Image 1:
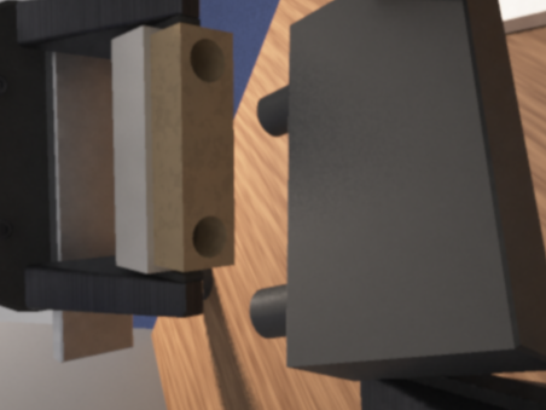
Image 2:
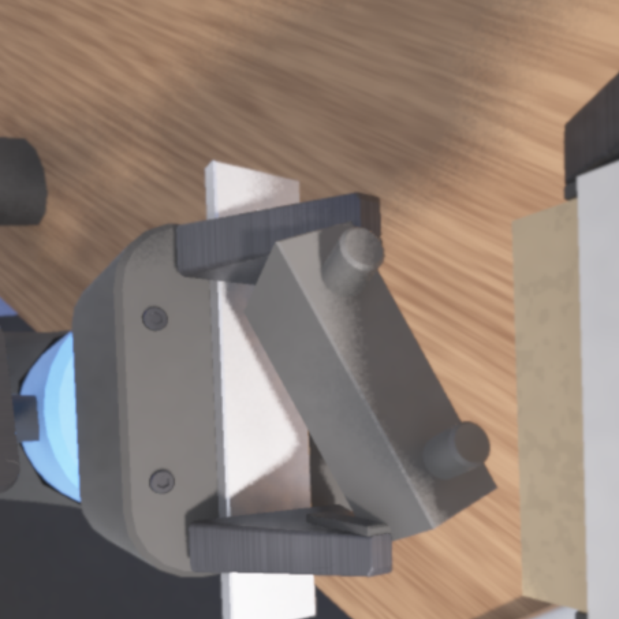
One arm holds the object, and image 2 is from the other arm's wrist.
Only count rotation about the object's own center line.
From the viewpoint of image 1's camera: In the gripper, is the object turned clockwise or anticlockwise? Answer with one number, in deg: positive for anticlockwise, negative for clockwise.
-23

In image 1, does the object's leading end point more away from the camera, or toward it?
away

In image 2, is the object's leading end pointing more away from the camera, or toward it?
toward

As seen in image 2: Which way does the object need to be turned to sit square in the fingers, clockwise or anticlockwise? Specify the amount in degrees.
23° clockwise
